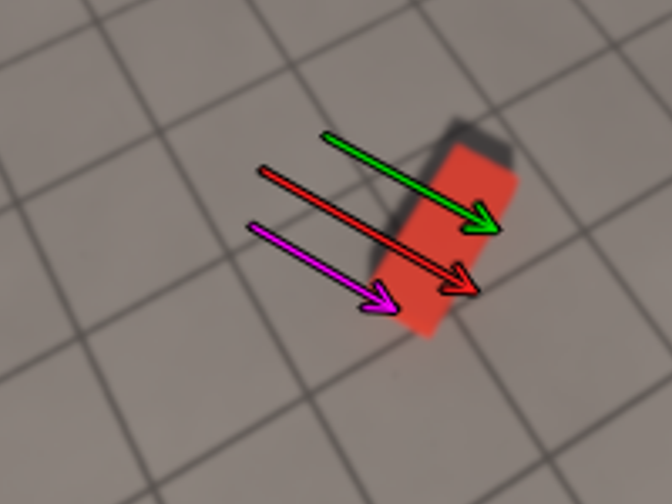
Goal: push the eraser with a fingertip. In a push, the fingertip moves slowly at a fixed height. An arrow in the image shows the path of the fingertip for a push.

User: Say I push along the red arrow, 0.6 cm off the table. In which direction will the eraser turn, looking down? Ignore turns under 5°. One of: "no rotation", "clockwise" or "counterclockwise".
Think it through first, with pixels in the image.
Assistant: The push goes from (262, 170) to (473, 291).
In the image, it goes mostly right.
The center of mass is at (443, 239).
The push's line passes below the center of mass.
Pushing right, below the center of mass, turns it counterclockwise.
Answer: counterclockwise
